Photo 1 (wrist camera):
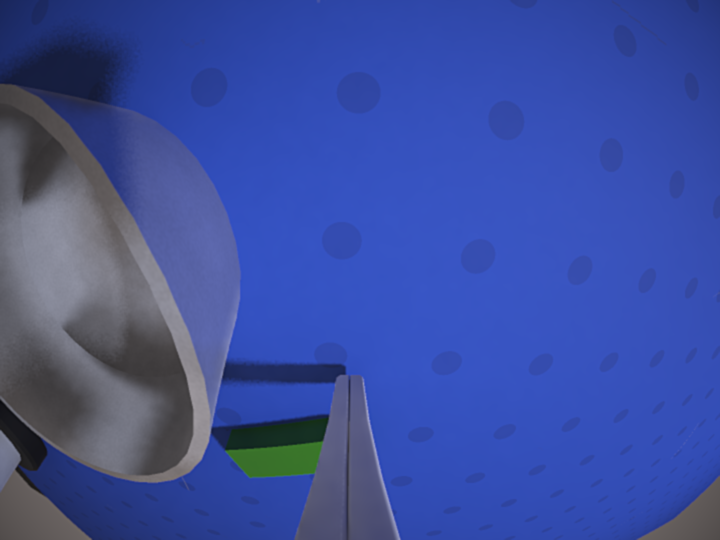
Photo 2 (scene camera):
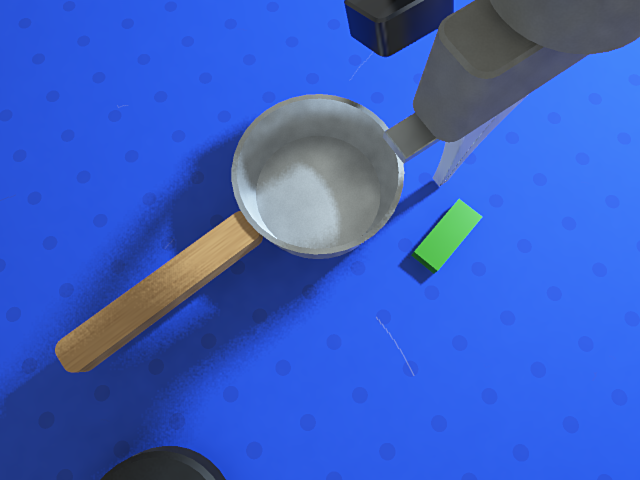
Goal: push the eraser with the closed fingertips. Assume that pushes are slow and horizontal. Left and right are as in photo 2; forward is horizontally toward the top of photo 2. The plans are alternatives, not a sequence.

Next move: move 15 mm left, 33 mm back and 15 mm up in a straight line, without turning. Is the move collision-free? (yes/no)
yes

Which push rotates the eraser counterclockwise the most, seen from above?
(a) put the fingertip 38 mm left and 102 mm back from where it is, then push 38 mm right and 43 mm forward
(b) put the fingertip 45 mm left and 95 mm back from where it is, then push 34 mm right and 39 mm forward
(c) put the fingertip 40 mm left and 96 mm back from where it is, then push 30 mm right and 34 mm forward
(a)

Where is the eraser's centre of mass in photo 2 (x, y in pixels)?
[446, 236]

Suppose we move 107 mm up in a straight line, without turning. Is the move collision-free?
Yes

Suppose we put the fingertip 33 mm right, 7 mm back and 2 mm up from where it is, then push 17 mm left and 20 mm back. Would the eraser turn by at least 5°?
No.

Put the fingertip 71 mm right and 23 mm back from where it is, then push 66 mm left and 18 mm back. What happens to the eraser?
It slides, and turns counterclockwise by about 20° (seen from above).
